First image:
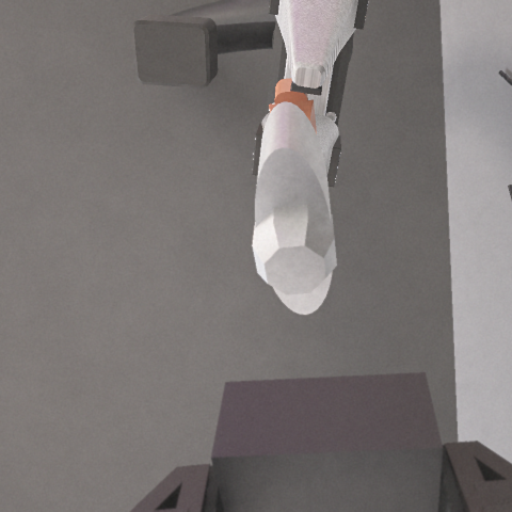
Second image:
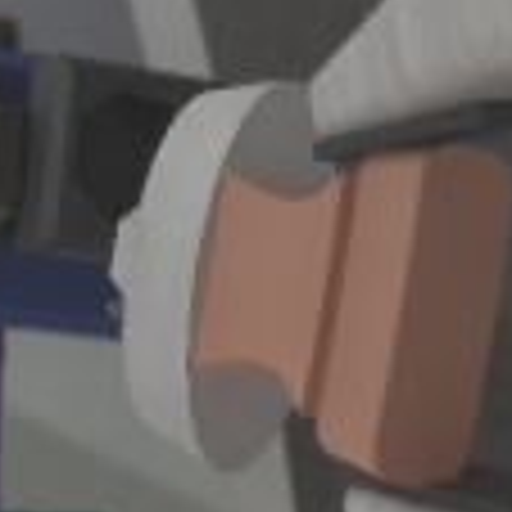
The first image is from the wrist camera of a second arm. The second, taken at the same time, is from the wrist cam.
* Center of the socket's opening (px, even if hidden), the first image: (327, 437)
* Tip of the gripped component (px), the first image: (295, 271)
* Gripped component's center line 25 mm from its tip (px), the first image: (295, 205)
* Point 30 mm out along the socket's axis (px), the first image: (325, 324)
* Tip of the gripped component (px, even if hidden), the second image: (162, 255)
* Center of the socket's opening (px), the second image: (142, 157)
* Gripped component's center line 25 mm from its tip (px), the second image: (231, 270)
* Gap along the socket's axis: 27.1 mm
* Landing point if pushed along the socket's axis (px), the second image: (100, 256)
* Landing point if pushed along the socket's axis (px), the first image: (289, 368)

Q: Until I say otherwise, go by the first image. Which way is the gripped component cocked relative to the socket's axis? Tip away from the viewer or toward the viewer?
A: Away

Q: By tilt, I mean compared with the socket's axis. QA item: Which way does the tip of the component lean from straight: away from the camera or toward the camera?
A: The tip leans 3.9° away from the camera.

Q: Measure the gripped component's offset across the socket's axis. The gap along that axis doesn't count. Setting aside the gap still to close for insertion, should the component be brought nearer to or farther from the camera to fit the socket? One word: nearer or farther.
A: farther

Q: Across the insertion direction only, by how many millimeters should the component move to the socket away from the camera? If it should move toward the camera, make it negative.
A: +15.3 mm

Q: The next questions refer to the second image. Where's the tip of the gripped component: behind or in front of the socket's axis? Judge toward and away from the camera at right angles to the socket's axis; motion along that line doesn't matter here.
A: In front

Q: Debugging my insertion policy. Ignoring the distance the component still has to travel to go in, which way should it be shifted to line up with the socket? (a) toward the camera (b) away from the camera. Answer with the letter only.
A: b

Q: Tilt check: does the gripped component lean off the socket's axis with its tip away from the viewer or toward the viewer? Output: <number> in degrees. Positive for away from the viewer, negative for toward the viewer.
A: 2.4

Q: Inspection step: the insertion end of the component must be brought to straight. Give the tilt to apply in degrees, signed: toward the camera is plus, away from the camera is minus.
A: 2.4°
